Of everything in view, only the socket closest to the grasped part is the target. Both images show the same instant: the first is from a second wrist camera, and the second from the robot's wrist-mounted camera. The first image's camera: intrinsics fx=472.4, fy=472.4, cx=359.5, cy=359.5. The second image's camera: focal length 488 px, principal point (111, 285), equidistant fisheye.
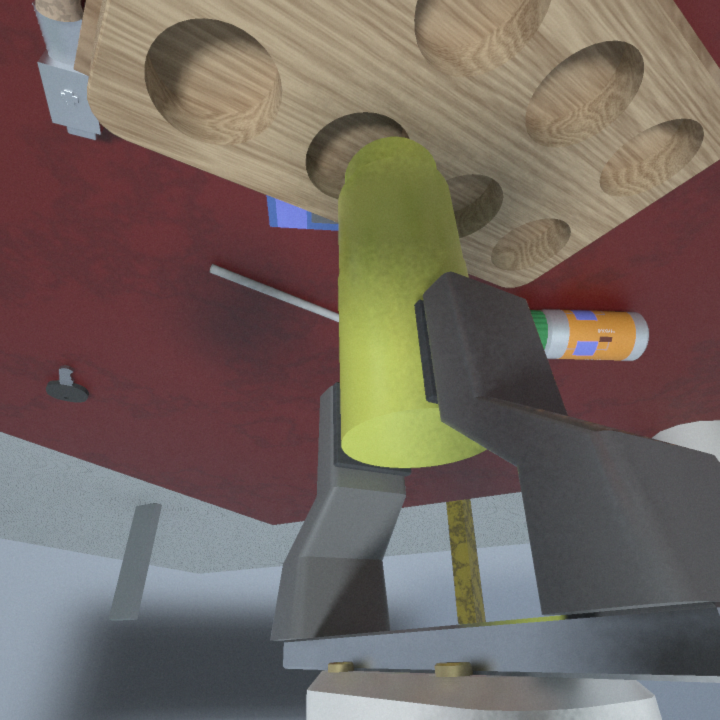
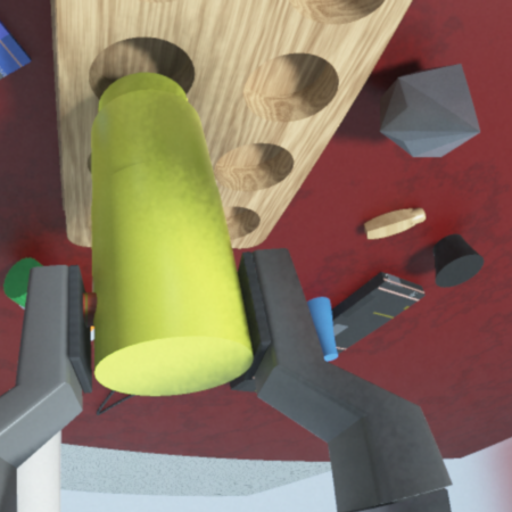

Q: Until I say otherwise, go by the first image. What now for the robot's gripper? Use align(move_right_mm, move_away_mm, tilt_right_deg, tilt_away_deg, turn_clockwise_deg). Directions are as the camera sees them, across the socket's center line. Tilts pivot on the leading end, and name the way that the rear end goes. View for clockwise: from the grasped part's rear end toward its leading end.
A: align(-8.2, -7.3, 5, 7, 0)
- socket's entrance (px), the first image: (359, 160)
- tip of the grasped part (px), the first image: (390, 176)
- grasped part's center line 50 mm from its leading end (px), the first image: (404, 305)
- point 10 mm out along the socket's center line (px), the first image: (364, 185)
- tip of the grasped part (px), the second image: (143, 107)
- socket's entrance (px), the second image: (141, 77)
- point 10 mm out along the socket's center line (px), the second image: (143, 100)
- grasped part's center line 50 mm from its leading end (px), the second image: (159, 231)
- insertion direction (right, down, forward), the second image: [-0.02, -0.92, 0.39]
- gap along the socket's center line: 2 mm
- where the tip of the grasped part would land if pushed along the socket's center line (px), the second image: (142, 102)
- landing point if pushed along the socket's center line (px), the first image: (389, 171)
